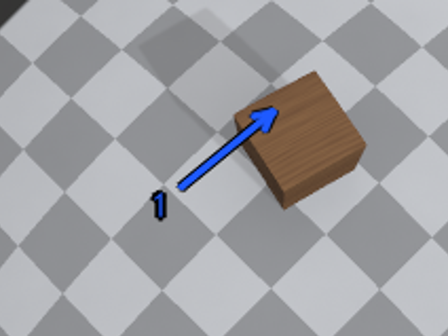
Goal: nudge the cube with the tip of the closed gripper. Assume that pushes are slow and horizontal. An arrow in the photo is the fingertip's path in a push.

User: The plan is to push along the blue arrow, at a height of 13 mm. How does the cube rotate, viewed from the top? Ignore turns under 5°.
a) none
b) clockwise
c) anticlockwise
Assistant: b
